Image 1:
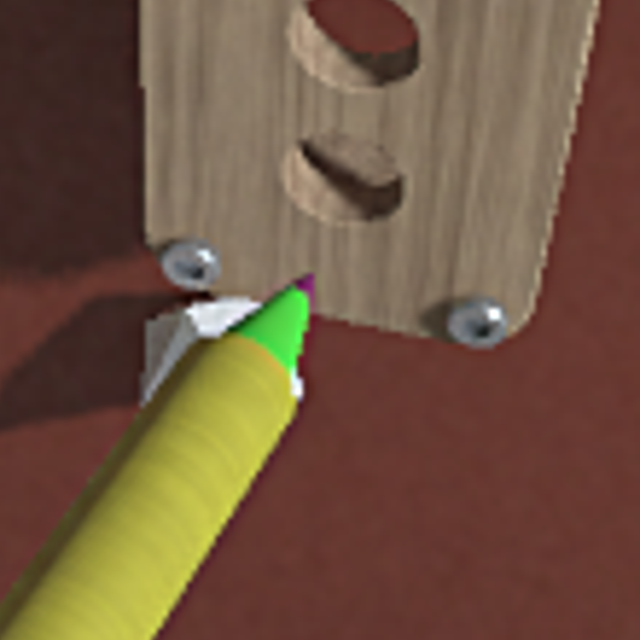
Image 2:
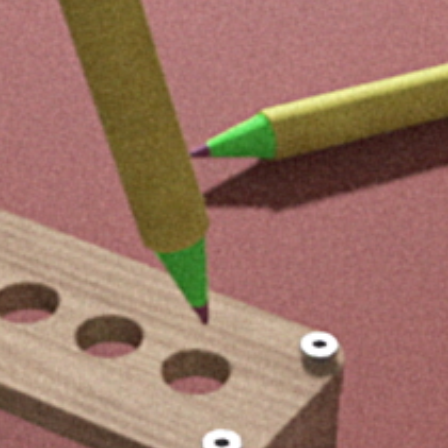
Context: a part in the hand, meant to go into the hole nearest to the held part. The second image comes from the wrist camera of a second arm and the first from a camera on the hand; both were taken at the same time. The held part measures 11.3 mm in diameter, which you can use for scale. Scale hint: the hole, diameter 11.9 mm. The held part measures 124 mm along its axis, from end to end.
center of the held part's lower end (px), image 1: x=309, y=277
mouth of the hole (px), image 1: x=343, y=180
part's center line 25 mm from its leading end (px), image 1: x=212, y=421
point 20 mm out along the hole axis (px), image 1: x=304, y=318
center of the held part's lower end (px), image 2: x=205, y=322
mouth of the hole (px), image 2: x=195, y=371
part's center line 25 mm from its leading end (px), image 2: x=165, y=200
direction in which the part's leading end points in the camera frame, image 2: [0.22, 0.63, 0.74]
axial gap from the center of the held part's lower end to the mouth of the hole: 12 mm
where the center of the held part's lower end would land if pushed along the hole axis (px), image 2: x=206, y=379
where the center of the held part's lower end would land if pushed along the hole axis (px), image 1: x=332, y=198

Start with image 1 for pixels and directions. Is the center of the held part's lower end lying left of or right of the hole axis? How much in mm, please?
1 mm left

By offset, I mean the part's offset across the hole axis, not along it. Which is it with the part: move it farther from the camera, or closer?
Move it closer to the camera, 3 mm.

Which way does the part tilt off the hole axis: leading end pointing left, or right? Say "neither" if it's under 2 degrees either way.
right

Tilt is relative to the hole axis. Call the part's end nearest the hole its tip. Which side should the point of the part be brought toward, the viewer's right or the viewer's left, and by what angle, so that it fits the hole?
The viewer's left, 11°

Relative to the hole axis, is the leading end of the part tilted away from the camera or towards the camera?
away

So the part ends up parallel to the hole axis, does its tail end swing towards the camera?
no

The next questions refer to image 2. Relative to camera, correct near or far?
Far

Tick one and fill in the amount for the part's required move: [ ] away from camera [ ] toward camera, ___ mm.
Away from camera, 2 mm
